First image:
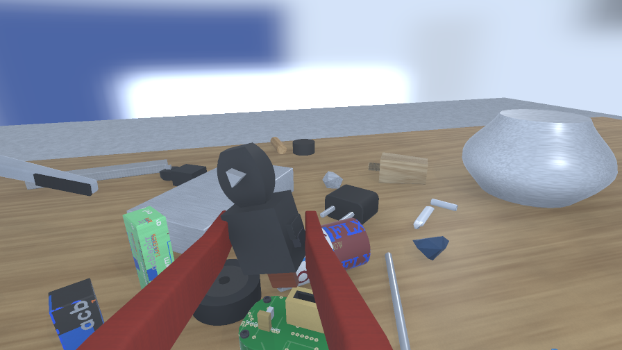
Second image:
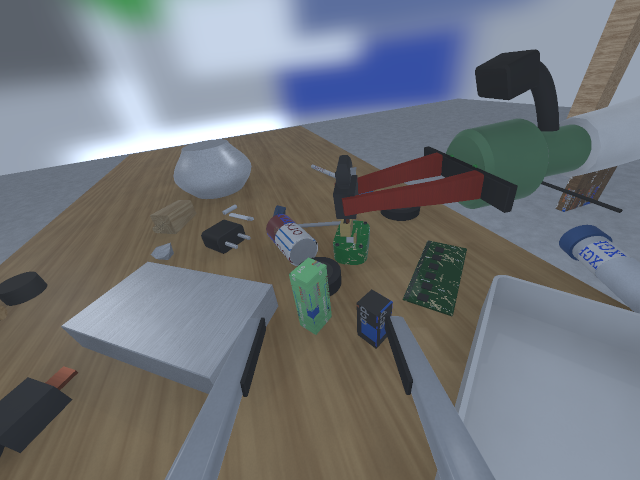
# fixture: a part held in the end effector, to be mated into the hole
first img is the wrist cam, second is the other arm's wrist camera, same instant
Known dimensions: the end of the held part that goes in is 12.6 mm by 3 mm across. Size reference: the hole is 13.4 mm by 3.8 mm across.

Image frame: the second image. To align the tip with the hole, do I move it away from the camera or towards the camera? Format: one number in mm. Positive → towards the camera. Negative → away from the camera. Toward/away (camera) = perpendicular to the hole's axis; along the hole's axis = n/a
-10.5
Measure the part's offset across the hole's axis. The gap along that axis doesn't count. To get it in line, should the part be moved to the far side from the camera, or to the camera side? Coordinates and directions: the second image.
To the far side from the camera, 10.5 mm.
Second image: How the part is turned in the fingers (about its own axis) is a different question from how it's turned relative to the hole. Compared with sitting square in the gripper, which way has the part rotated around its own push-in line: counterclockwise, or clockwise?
It has rotated clockwise, by 20 degrees.
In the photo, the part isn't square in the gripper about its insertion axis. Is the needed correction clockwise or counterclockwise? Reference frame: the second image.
Counterclockwise
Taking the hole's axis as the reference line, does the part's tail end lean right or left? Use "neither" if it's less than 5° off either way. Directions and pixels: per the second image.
neither
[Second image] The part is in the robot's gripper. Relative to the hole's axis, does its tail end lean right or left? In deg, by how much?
Left, 2°
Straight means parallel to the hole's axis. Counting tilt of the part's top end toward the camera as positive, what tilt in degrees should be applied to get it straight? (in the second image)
-16°
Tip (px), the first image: [286, 285]
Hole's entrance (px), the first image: [309, 297]
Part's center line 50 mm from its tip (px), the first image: [249, 184]
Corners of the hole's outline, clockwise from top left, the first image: [297, 291], [324, 297], [322, 303], [294, 296]
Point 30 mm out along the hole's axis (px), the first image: [308, 241]
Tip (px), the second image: [348, 218]
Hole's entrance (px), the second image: [346, 219]
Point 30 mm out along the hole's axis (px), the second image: [345, 192]
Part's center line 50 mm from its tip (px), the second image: [344, 176]
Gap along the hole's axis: 7.3 mm
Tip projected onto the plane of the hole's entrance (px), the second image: [348, 225]
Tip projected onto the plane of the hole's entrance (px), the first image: [286, 298]
